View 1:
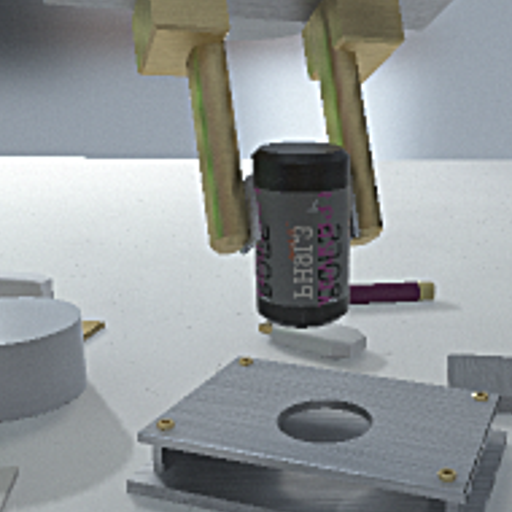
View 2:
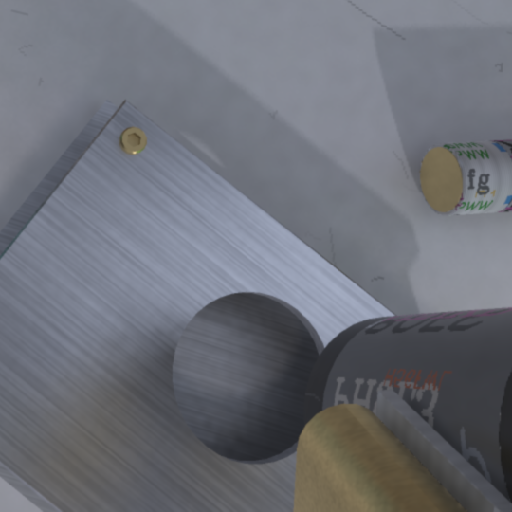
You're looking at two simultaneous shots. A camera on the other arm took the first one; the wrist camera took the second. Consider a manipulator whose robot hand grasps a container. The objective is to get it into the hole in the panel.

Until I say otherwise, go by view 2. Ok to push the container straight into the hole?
No. Swing the container's back end 2° toward the bottom of the picture, pivoting on its leading end. Shift the container 2.1 mm toward the top of the picture and 6.0 mm toward the viewer. Then push it straight in.
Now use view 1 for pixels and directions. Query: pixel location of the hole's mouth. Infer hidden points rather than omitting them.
[324, 420]
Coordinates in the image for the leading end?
[303, 313]
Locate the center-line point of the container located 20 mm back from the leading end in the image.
[302, 243]
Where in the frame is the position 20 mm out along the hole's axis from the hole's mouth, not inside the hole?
[325, 355]
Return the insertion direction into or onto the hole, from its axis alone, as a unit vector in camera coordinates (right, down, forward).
[-0.03, 0.95, 0.30]
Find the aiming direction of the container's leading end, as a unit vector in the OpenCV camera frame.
[-0.02, 0.94, 0.33]
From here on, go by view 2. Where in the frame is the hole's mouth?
[252, 376]
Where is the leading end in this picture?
[389, 418]
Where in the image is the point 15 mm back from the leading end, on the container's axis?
[467, 430]
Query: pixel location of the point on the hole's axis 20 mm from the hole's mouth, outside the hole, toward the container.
[306, 385]
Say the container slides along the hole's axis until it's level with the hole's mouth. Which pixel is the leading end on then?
[285, 395]
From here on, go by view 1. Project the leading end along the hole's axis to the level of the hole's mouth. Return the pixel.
[303, 417]
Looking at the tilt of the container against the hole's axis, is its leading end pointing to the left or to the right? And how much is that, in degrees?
1° right
